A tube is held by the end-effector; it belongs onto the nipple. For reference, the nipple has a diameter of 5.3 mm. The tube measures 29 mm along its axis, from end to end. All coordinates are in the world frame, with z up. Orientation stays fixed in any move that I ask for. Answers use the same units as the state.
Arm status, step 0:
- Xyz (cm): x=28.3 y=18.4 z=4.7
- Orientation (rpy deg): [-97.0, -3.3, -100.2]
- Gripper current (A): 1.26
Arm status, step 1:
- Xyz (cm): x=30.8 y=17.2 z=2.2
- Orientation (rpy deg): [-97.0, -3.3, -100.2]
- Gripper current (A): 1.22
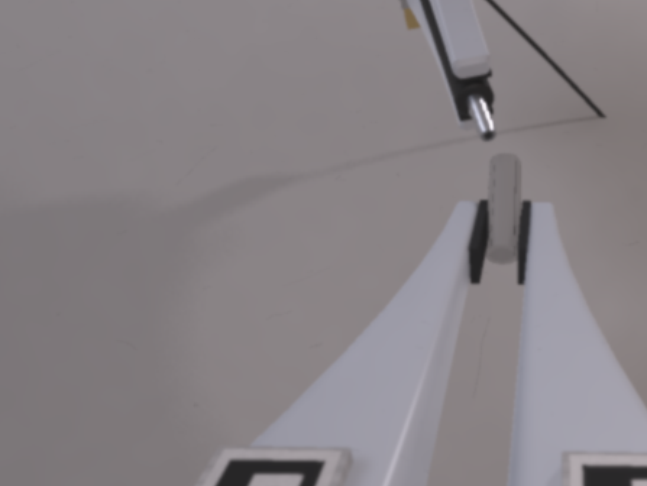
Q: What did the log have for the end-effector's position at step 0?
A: x=28.3 y=18.4 z=4.7
